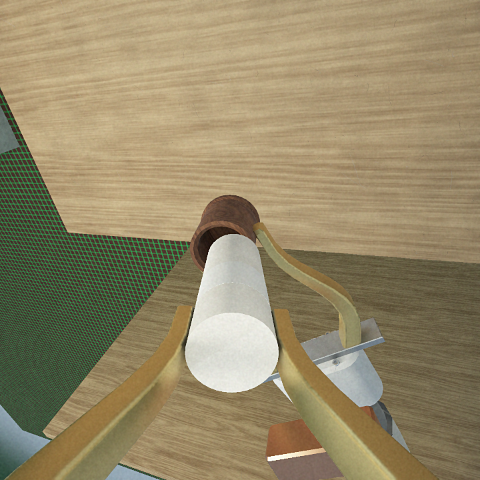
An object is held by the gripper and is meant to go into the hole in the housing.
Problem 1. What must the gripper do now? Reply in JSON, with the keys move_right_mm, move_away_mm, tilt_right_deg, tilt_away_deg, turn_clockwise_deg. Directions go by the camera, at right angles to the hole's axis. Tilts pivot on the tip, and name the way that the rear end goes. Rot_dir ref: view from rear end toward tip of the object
{"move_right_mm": -6.9, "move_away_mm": 2.2, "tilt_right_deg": -4, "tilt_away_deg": 9, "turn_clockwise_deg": 0}
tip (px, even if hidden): [233, 258]
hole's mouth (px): [222, 251]
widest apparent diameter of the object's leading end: 47 px
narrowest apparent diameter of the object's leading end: 44 px
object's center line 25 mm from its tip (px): [233, 278]
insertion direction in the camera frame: [0.09, -0.42, 0.90]
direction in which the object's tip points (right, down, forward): [-0.01, -0.30, 0.95]
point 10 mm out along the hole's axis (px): [219, 260]
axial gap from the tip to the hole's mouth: 0.0083 m
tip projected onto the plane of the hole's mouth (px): [235, 251]
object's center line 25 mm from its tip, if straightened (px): [227, 284]
